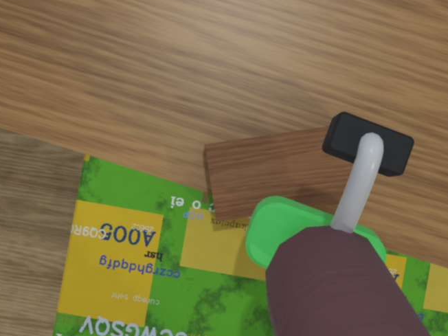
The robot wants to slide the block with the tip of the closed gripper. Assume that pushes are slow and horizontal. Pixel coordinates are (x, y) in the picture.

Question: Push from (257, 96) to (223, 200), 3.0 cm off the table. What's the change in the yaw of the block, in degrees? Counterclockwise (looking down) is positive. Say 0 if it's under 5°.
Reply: 39

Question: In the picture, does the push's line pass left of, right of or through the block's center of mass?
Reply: Left of it

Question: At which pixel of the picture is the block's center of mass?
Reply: (279, 171)
